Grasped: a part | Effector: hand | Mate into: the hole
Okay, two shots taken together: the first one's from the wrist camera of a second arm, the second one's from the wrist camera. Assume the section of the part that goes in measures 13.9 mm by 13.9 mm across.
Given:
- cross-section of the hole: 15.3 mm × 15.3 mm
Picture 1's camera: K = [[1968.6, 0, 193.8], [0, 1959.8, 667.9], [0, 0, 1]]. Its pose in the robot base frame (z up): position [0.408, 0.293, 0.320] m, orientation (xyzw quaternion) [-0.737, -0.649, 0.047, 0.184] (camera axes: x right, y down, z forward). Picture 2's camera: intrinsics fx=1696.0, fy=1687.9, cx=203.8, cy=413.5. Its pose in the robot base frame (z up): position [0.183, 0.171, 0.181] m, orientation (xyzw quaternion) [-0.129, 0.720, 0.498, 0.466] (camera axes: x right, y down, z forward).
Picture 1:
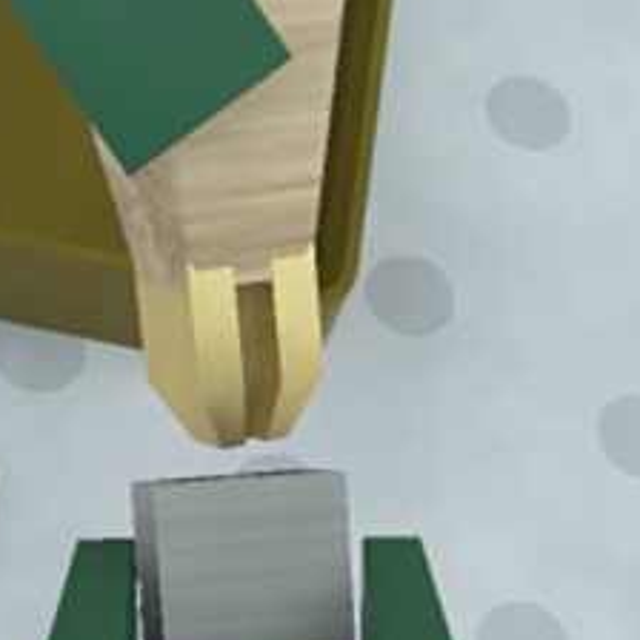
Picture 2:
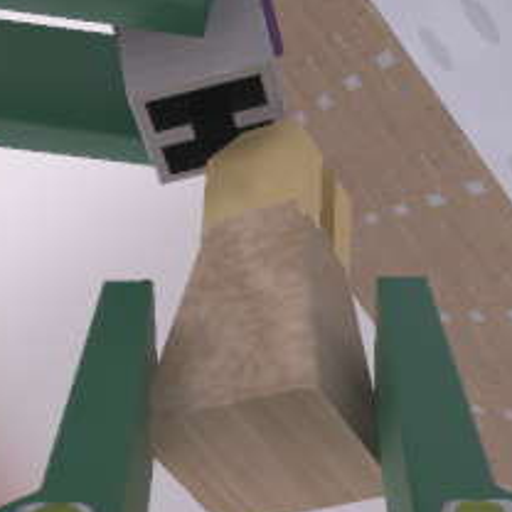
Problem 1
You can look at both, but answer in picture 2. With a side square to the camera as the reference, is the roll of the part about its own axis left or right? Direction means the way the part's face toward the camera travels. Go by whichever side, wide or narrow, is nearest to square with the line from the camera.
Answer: left
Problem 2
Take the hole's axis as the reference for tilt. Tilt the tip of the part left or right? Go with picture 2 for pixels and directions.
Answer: Left
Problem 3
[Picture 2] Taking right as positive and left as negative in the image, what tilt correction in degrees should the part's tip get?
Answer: -11.1°
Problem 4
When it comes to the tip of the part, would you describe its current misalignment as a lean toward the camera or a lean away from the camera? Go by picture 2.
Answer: Away
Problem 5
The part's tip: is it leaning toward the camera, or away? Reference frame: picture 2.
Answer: away
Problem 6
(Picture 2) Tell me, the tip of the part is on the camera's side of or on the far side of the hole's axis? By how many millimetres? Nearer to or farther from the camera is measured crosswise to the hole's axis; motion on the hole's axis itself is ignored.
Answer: far side, 1.8 mm
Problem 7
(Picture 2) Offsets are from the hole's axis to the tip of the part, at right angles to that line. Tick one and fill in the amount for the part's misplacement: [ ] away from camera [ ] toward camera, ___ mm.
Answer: Away from camera, 1.8 mm
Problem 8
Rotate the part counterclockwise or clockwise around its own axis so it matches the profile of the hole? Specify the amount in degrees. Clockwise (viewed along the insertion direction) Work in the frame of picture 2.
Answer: clockwise, 15.1 degrees
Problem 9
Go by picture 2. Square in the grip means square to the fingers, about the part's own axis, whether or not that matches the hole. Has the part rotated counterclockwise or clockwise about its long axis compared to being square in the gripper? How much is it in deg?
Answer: counterclockwise, 25.1 degrees
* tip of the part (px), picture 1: (239, 438)
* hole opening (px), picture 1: (233, 476)
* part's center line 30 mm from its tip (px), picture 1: (211, 147)
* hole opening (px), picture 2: (214, 126)
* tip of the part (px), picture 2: (281, 143)
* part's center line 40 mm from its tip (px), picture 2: (269, 395)
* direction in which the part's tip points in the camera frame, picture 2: [0.06, -0.84, 0.54]
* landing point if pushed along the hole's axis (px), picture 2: (276, 121)
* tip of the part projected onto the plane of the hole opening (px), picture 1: (241, 473)
